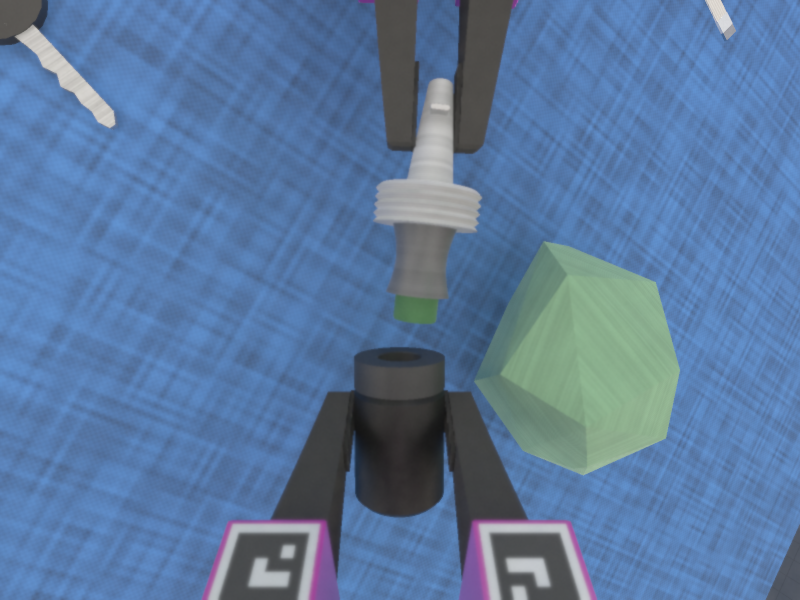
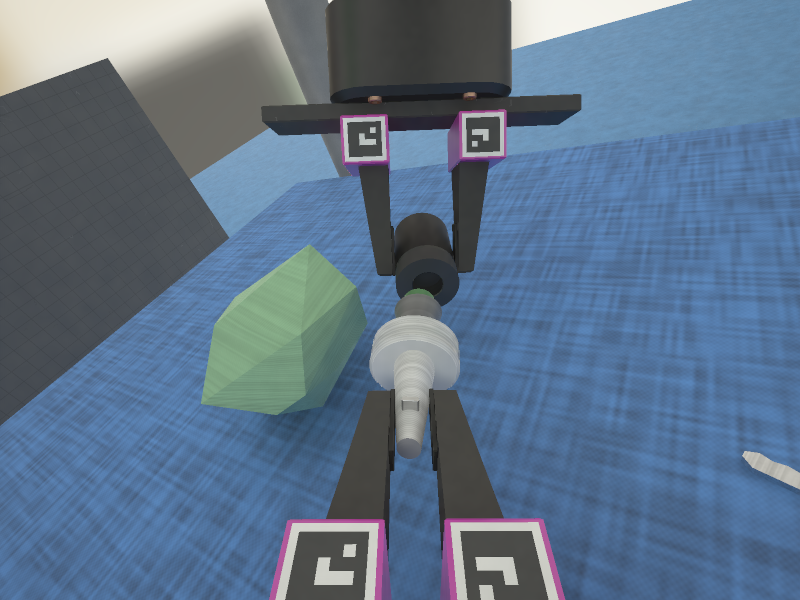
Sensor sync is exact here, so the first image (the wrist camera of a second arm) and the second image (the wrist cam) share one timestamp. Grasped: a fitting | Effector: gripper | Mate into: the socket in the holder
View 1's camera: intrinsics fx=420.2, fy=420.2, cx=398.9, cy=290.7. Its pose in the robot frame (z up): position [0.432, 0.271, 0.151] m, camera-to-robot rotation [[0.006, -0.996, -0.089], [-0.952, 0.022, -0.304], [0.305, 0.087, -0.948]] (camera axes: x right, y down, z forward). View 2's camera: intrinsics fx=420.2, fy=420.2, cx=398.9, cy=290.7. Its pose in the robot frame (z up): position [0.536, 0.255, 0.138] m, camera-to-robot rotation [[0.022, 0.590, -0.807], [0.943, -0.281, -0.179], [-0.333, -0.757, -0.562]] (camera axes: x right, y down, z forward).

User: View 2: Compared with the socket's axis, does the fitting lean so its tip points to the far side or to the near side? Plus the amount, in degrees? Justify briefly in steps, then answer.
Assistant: If it were straight, the fitting would be seen about 39° from end-on
It's seen about 38° from end-on
Its tail end leans 39 - 38 = 1° to the near side, so its tip points to the far side
Answer: Far side, 1°

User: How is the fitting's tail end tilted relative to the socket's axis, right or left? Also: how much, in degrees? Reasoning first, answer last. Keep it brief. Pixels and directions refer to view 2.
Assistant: Tip at (419, 300)
50 mm back along its center line: (411, 414)
If it were straight, that would be at (431, 415)
The difference has a component of 19.5 px left
At about 3.7 px/mm, that's 19.5 / 3.7 = 5.3 mm
Its tail end leans asin(5.3 / 50) = 6° that way, so its tip points right
Answer: Left, 6°

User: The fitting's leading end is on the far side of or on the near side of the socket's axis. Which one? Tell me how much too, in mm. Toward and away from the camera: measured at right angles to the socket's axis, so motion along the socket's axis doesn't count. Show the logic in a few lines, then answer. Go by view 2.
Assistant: View 2: tip at (419, 300), socket at (427, 285)
View 1: tip at (414, 320), socket at (399, 356)
Let g be the gap along the axis, d the offset away from view 2's camera, and s the offset to the right in view 2
s ≈ -3.9 mm
In view 2 it looks 5.1 mm out along the axis: 0.6 g + 0.8 d + 0.02 s = 5.1
In view 1 it looks 9.5 mm out along the axis: 0.97 g + 0.22 d - 0.02 s = 9.5
Solving: g = 9.9 mm, d = -1.0 mm
Answer: Near side, 1.0 mm

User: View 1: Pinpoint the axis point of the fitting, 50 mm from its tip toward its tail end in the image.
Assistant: (435, 128)

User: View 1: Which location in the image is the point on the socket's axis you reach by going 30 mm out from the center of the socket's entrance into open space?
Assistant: (399, 244)

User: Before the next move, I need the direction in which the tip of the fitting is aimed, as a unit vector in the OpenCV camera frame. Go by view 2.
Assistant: [0.08, -0.59, 0.80]

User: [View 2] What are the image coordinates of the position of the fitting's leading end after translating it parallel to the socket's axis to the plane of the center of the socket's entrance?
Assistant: (417, 284)

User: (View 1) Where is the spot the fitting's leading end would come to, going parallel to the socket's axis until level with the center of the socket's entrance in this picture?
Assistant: (414, 356)
